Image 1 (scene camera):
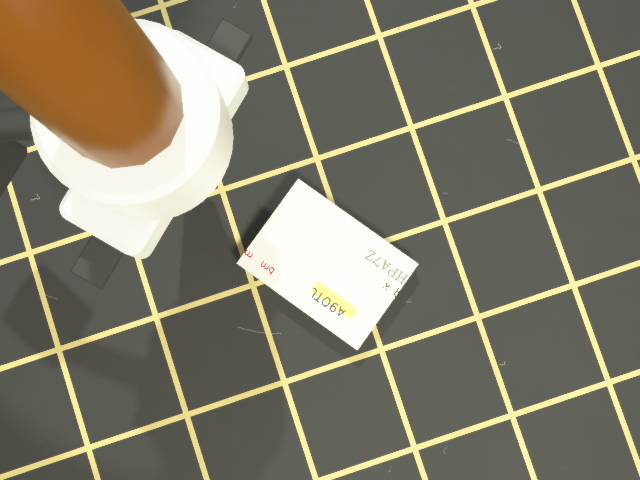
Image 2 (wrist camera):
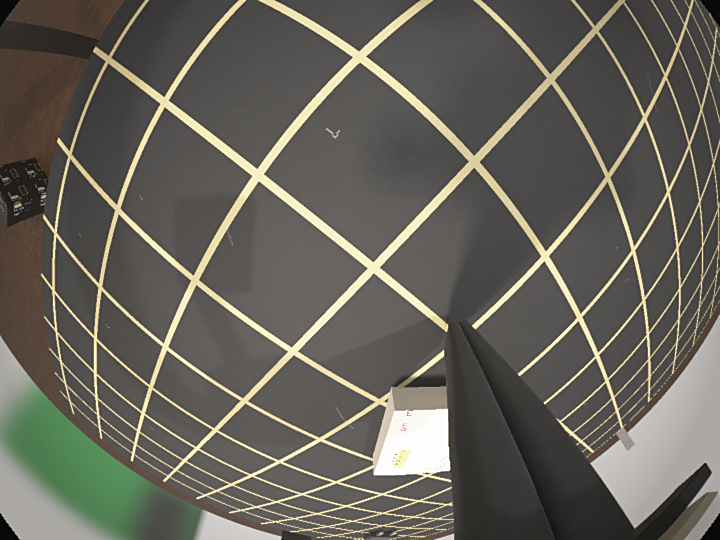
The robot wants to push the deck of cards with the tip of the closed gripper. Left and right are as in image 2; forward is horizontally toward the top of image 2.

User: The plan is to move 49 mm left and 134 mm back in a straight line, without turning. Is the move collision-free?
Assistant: No.
